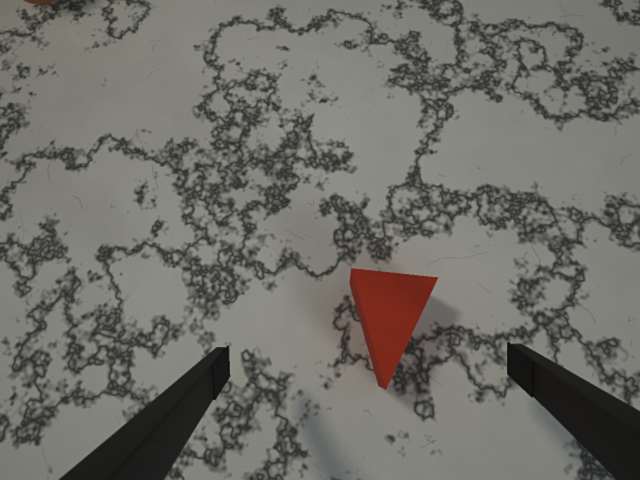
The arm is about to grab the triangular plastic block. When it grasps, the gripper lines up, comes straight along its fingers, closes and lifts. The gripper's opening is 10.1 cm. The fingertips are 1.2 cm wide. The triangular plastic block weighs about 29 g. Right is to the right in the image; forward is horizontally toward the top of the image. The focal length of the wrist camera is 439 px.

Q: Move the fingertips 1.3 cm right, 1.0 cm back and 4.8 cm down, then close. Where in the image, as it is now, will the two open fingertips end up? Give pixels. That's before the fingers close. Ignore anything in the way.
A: (279, 385) and (499, 383)

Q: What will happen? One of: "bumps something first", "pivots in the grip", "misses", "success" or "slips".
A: success

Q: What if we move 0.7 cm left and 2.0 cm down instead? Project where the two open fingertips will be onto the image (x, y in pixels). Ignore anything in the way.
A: (226, 361) and (472, 359)
